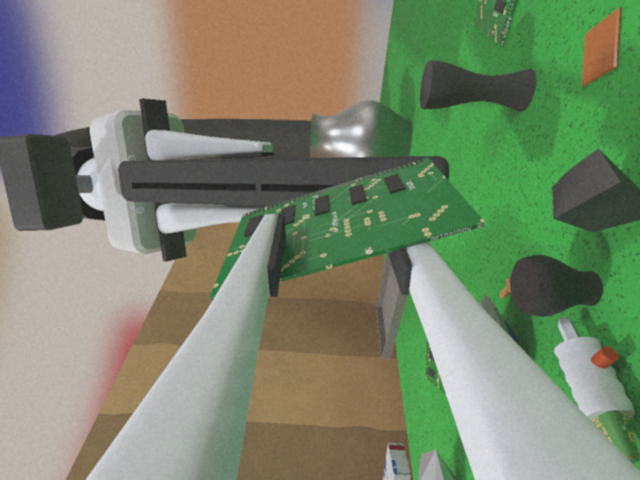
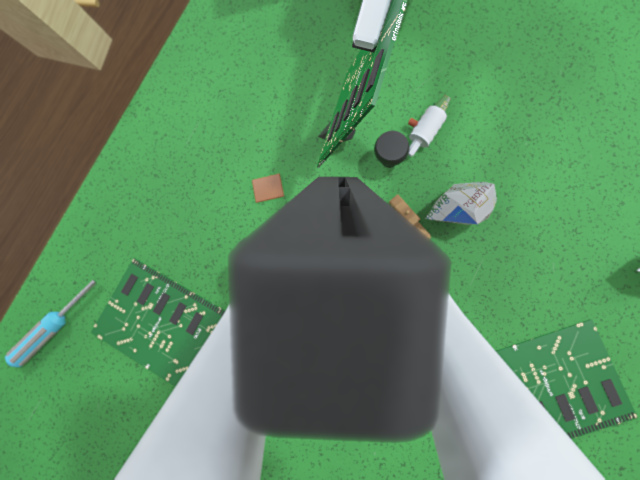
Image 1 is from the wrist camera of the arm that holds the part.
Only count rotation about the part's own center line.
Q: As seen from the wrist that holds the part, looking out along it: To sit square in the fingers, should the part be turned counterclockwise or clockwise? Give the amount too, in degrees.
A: Clockwise, 17°

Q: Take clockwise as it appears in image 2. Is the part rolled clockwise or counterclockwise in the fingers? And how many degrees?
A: Clockwise, 17°

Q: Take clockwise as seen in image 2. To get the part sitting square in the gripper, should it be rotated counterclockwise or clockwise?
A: Counterclockwise

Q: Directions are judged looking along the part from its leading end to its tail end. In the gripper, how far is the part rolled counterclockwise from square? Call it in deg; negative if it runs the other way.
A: -17
